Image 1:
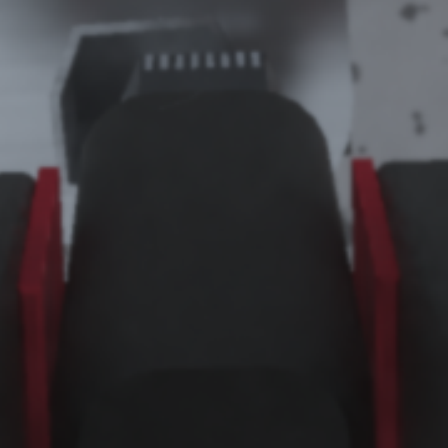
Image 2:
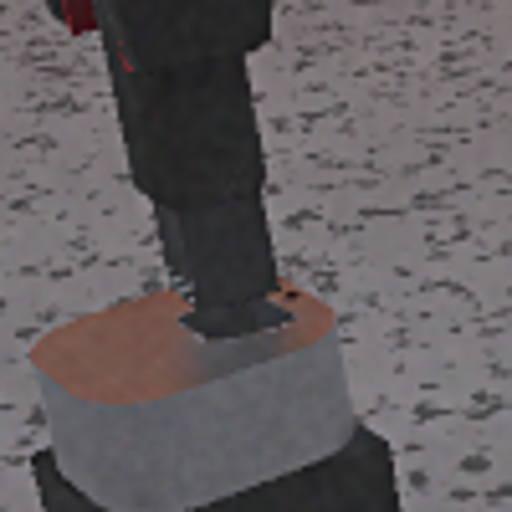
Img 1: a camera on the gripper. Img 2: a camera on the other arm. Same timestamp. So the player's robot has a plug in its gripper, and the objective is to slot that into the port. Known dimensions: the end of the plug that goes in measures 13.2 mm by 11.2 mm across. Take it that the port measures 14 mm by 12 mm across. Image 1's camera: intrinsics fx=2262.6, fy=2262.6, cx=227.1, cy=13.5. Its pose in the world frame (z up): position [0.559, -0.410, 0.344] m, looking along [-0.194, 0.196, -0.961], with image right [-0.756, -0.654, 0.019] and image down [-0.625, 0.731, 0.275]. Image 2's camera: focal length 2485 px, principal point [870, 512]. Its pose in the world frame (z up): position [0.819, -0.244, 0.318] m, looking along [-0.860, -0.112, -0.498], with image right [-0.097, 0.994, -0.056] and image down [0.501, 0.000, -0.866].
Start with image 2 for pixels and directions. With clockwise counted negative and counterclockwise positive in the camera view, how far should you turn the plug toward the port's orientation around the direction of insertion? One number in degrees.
+3°

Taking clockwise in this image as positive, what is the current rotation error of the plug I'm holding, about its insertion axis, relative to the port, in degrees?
+3°

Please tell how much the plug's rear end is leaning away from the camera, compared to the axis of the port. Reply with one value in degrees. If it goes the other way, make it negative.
0

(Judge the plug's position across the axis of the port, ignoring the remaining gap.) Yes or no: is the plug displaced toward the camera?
No

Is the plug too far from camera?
Yes

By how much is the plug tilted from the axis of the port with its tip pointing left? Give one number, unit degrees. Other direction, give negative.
0
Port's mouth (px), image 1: [151, 105]
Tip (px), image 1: [204, 123]
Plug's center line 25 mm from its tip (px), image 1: [207, 246]
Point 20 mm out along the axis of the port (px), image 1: [147, 197]
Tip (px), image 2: [222, 289]
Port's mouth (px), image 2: [233, 316]
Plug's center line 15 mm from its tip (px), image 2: [201, 186]
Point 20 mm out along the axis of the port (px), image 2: [205, 178]
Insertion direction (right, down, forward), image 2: [0.06, 0.87, 0.50]
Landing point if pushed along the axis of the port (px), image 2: [226, 306]
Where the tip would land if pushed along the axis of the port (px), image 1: [203, 112]

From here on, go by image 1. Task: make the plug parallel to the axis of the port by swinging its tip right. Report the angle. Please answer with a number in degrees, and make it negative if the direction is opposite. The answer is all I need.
0
